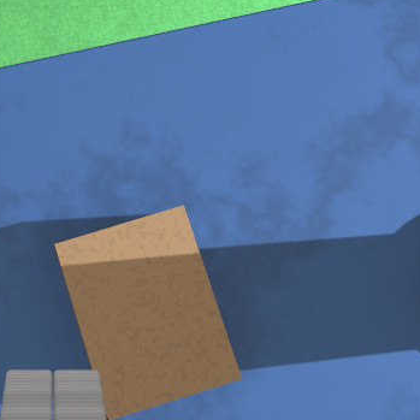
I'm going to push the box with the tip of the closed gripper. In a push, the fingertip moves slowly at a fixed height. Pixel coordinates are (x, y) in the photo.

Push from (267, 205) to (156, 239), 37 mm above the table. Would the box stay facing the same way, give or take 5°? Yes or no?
No
